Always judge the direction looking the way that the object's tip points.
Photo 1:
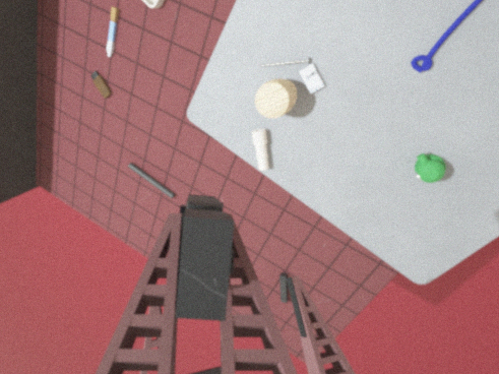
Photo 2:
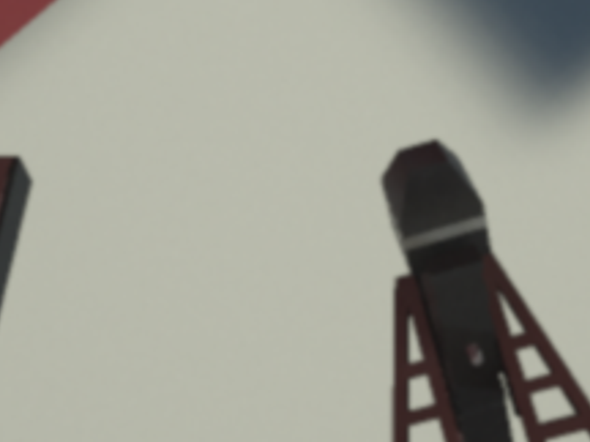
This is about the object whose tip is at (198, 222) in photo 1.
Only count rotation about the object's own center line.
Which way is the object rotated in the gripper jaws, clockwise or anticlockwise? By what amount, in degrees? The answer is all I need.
Clockwise, 5°
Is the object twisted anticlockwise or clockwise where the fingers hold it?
Clockwise
